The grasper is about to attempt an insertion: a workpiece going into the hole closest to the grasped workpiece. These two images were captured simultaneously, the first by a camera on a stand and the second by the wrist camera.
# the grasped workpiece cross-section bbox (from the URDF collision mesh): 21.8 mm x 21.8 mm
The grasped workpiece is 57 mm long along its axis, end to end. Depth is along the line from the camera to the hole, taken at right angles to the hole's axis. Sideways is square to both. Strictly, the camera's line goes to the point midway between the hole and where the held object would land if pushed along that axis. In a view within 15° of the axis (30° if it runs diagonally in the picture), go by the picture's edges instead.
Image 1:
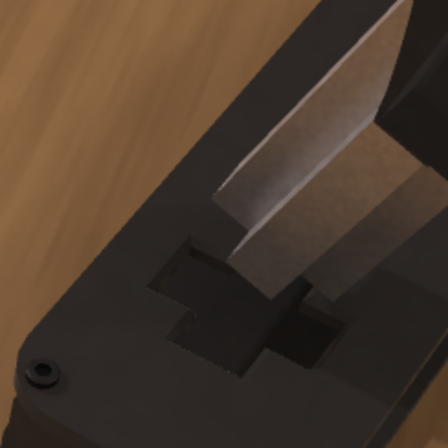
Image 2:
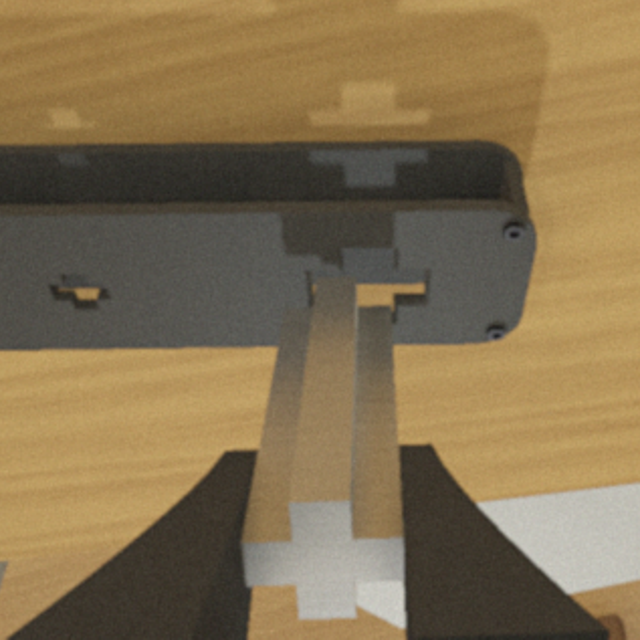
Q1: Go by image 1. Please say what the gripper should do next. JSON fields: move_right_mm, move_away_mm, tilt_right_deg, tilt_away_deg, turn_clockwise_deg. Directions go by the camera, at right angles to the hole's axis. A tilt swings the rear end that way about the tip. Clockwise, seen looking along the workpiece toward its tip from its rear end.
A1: {"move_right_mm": -1.4, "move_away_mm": -6.0, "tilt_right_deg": -20, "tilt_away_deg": 6, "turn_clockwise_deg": 1}
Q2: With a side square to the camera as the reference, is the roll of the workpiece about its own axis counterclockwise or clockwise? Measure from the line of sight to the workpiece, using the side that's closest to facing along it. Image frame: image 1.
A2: counterclockwise
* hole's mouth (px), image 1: [251, 302]
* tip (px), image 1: [285, 232]
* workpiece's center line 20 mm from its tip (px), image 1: [368, 154]
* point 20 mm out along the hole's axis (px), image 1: [284, 199]
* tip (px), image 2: [338, 322]
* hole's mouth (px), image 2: [368, 288]
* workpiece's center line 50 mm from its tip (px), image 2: [326, 521]
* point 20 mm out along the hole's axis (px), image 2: [368, 370]
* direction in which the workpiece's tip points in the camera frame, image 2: [-0.02, -0.37, 0.93]
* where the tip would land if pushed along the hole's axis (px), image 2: [340, 289]
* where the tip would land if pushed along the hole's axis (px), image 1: [270, 275]
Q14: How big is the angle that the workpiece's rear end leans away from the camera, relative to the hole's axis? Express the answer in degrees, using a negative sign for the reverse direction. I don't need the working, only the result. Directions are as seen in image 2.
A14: -20.7
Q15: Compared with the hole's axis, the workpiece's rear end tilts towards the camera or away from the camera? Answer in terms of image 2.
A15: towards
